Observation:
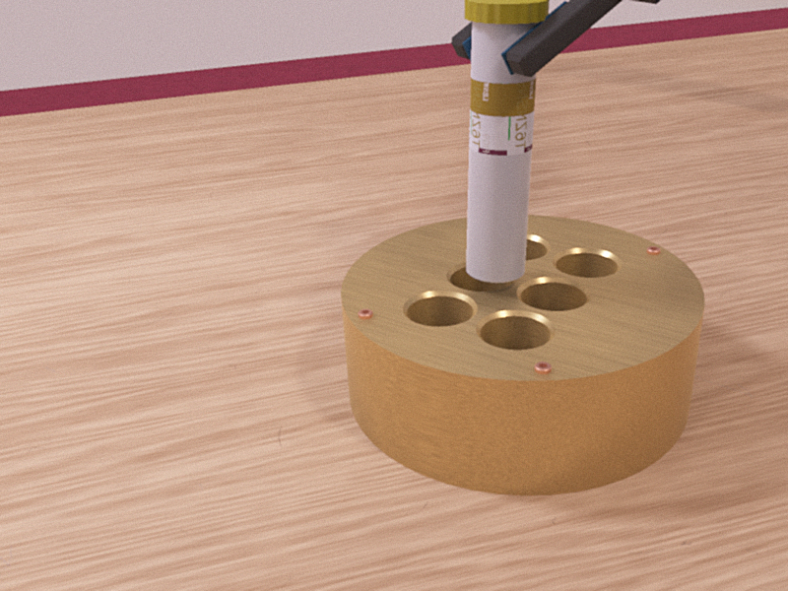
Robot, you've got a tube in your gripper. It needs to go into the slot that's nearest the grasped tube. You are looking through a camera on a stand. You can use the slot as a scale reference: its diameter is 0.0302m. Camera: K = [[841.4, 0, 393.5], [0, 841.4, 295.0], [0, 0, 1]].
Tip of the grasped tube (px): (495, 271)
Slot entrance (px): (481, 275)
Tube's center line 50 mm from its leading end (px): (499, 169)
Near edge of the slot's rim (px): (481, 289)
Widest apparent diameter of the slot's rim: 62 px
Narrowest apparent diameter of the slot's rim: 28 px
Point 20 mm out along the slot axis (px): (481, 237)
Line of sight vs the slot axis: 63°
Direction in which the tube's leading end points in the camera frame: [0.02, 0.90, 0.44]
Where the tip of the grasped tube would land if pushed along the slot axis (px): (495, 283)
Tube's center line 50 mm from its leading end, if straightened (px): (496, 170)
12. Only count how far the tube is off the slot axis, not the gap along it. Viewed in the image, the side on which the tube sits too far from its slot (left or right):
Right
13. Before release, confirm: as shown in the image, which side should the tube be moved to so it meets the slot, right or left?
Left
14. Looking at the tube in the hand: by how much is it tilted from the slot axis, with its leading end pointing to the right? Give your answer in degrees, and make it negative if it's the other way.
-1
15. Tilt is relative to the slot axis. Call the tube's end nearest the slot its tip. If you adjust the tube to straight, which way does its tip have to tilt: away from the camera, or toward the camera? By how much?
Away from the camera, 2 degrees
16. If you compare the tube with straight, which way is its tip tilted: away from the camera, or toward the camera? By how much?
Toward the camera, 2 degrees
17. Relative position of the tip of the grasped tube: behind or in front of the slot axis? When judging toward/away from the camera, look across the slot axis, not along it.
In front
